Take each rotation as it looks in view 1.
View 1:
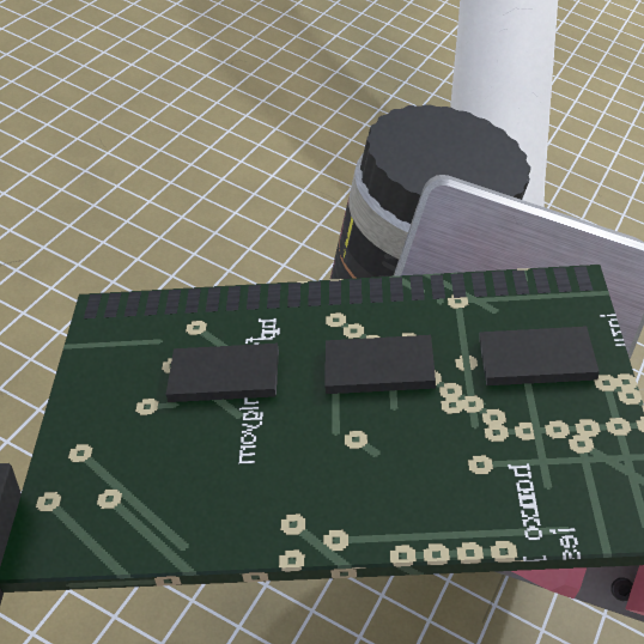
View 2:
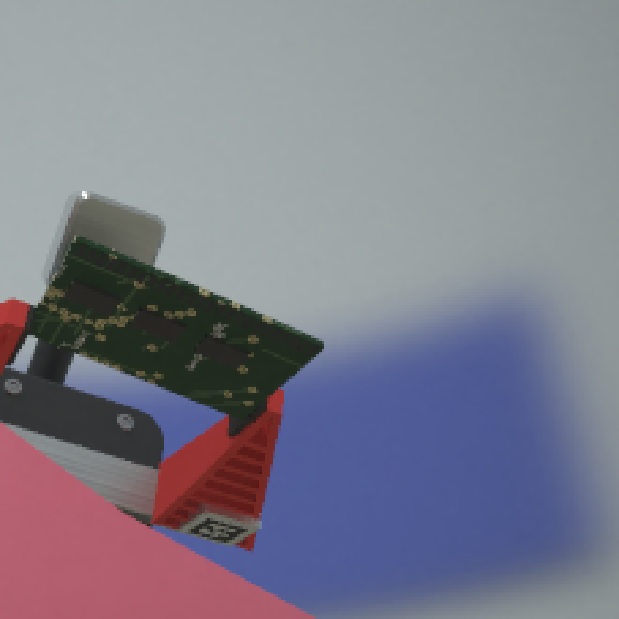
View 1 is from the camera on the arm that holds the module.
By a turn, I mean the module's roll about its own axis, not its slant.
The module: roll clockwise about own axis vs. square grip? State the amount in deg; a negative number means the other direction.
-4

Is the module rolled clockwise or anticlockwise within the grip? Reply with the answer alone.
Anticlockwise
